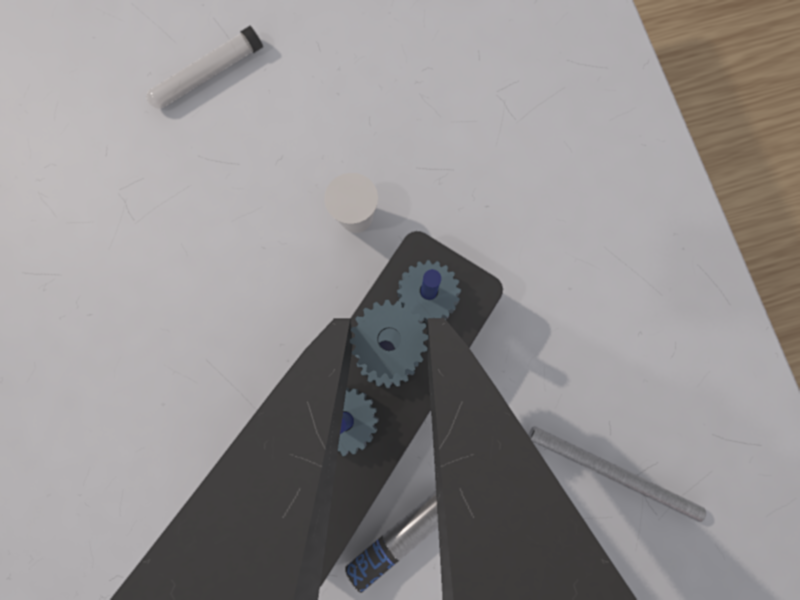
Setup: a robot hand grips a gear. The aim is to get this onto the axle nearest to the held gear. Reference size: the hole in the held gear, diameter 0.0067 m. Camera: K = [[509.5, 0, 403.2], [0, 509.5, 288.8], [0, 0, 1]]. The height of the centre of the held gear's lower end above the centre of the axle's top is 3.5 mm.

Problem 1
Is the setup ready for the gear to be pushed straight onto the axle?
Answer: Not yet. Swing the gear's top 4.3 deg toward the top of the picture, pivoting on its lower end. Move the gear 1.4 mm to the left and 2.6 mm toward the bottom of the picture. Then push it straight on.
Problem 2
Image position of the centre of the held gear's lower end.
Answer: (389, 339)
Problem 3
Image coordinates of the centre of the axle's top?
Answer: (385, 349)
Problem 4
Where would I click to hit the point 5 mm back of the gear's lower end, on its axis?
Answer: (389, 339)
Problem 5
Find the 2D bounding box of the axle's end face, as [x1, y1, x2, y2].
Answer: [376, 340, 395, 359]
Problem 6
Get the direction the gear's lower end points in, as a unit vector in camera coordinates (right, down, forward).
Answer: [0.00, 0.12, 0.99]
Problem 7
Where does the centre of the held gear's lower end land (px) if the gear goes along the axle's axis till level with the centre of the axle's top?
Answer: (390, 340)
